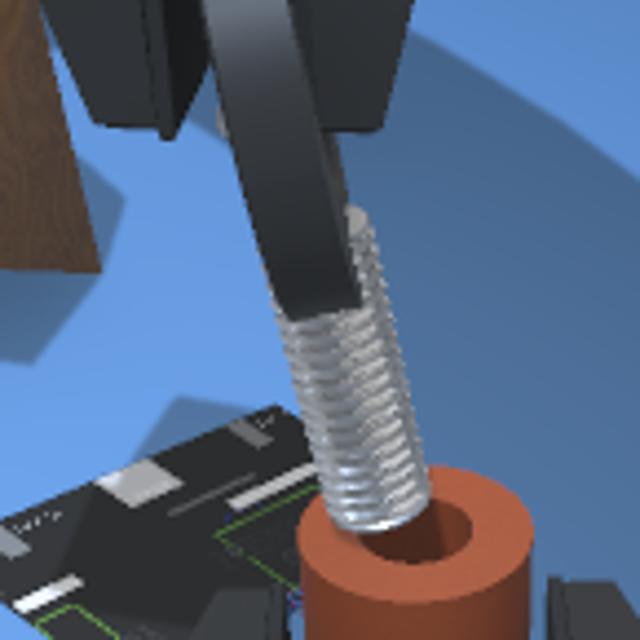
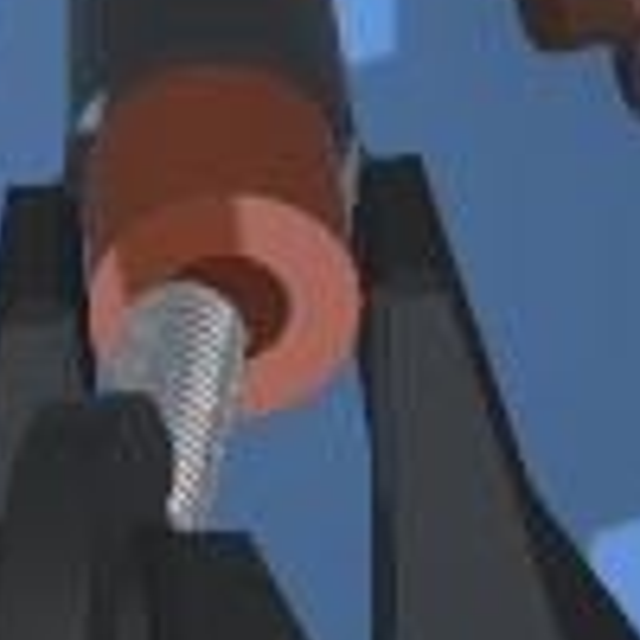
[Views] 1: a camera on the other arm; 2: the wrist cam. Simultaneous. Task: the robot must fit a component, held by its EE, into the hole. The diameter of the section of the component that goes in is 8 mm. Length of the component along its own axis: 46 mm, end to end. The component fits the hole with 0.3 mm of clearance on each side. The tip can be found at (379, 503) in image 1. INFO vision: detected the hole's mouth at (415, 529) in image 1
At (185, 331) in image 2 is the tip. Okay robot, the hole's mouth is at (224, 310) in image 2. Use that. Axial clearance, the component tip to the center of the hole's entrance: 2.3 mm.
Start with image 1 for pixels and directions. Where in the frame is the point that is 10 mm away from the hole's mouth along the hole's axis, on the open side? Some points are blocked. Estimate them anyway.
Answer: (413, 414)
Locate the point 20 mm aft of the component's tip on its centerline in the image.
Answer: (319, 258)
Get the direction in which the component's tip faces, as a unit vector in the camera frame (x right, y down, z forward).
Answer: [0.18, 0.81, 0.56]
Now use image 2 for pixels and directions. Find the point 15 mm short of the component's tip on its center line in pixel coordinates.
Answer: (150, 473)
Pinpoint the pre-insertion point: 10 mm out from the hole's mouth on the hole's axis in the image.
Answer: (232, 402)
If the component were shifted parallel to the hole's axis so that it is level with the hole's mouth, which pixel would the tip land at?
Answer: (183, 311)
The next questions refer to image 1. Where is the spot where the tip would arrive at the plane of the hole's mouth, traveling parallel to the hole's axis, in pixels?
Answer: (380, 529)
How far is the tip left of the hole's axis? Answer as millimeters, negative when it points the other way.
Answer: 2.6
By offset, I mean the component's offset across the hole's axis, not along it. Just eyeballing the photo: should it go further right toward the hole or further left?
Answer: It should go further right.
